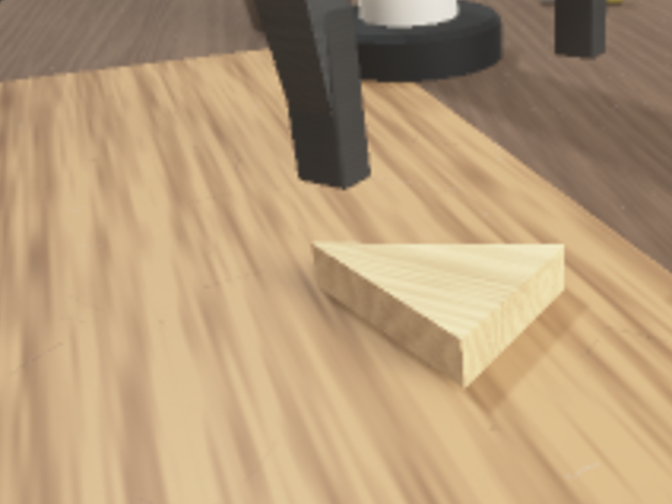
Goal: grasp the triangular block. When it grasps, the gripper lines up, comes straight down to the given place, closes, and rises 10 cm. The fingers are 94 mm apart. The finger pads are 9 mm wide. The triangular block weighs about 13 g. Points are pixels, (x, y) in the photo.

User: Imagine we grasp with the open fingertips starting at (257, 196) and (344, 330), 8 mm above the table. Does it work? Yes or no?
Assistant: No
